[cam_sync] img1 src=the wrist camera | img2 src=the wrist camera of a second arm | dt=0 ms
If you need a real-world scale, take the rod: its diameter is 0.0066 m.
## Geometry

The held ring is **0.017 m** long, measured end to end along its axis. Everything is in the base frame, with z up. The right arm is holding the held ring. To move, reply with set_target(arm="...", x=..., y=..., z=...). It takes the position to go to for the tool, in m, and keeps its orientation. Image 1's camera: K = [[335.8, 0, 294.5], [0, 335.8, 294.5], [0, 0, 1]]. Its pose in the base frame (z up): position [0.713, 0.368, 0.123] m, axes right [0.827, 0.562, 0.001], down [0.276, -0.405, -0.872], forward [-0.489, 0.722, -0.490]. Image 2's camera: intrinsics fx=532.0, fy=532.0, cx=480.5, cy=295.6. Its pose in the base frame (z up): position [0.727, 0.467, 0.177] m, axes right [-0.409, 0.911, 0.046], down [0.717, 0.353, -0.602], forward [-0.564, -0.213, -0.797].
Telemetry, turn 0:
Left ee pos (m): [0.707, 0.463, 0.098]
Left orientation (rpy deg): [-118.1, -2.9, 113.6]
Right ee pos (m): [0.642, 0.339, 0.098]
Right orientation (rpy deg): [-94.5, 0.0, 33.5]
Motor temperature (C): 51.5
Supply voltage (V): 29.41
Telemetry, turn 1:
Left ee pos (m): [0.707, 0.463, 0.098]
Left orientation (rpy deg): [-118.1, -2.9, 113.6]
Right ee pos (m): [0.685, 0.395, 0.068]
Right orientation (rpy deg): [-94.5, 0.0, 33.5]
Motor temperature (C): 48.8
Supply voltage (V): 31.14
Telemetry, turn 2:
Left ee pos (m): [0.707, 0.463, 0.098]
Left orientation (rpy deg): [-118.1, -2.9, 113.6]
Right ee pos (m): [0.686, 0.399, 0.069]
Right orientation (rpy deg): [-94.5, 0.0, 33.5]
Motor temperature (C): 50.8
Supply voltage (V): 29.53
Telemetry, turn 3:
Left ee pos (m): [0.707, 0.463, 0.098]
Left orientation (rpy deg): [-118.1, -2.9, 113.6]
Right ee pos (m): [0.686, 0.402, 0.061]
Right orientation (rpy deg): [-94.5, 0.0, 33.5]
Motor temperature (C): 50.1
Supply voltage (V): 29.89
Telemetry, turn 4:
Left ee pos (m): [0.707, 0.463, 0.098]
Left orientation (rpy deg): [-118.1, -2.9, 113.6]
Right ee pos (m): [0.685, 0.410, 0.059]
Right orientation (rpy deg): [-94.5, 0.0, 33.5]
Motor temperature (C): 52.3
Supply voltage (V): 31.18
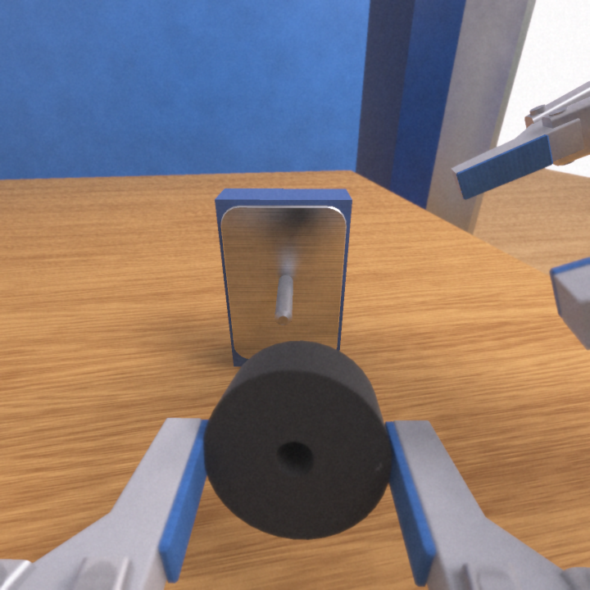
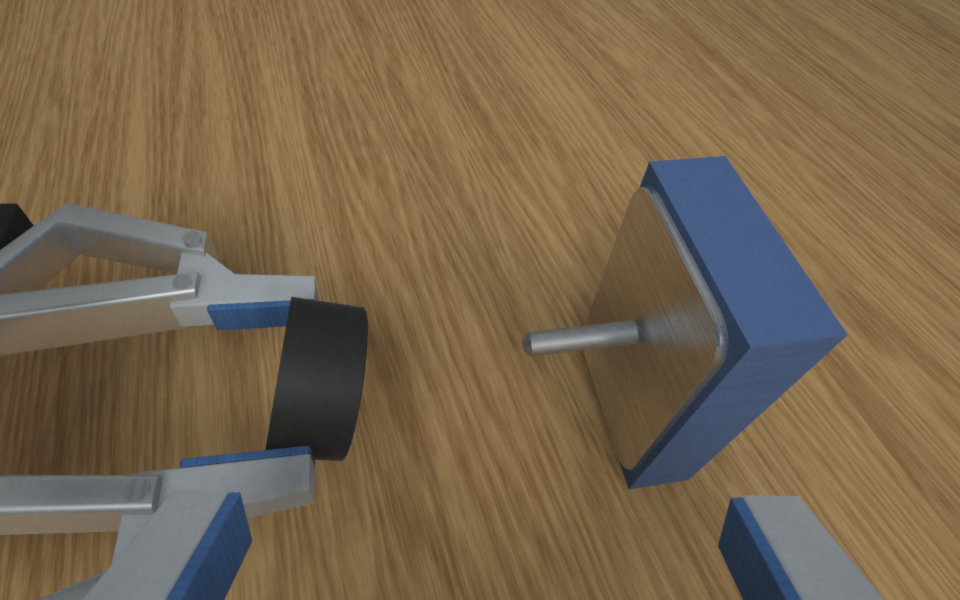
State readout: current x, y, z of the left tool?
[0.707, 0.463, 0.098]
